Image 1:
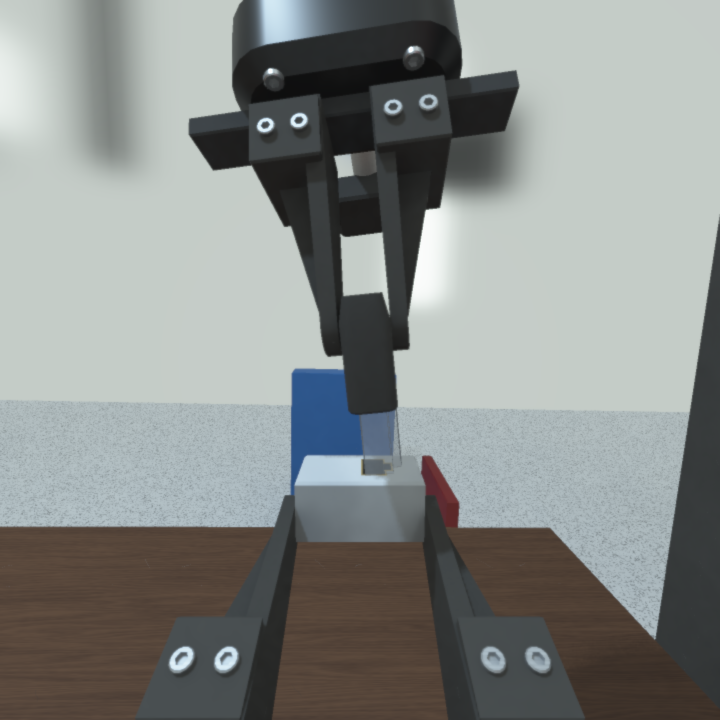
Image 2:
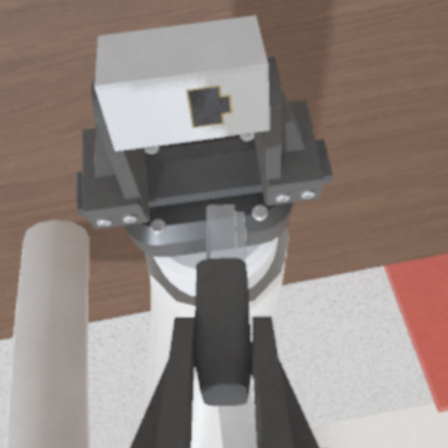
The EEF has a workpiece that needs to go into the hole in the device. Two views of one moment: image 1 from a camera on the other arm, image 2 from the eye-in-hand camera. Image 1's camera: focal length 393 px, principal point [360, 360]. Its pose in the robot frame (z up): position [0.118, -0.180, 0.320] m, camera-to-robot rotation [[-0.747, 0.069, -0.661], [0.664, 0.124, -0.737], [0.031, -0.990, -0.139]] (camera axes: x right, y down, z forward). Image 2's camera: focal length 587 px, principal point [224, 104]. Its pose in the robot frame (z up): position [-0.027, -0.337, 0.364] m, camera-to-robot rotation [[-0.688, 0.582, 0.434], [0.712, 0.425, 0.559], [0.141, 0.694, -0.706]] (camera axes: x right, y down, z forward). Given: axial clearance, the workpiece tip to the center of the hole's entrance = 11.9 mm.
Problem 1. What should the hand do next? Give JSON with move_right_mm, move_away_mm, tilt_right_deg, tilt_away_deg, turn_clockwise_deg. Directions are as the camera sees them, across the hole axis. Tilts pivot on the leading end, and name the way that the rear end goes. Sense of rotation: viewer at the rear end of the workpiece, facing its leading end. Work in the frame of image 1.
{"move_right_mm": -1.5, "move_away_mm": 27.0, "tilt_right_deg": 6, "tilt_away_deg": 0, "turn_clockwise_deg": 0}

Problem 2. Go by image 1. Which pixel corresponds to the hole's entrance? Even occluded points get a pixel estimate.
[373, 466]

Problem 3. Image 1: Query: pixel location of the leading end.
[378, 465]

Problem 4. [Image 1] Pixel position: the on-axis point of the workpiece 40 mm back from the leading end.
[362, 300]

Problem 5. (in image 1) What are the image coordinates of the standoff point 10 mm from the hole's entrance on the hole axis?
[373, 436]

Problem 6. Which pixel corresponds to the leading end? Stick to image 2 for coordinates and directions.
[222, 218]

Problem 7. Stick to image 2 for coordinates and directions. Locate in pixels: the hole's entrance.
[205, 107]

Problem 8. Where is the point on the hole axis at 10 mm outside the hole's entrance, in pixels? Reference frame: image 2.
[209, 139]

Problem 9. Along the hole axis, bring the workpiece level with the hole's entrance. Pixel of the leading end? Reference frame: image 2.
[217, 180]

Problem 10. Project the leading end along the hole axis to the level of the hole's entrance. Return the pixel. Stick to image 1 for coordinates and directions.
[378, 510]
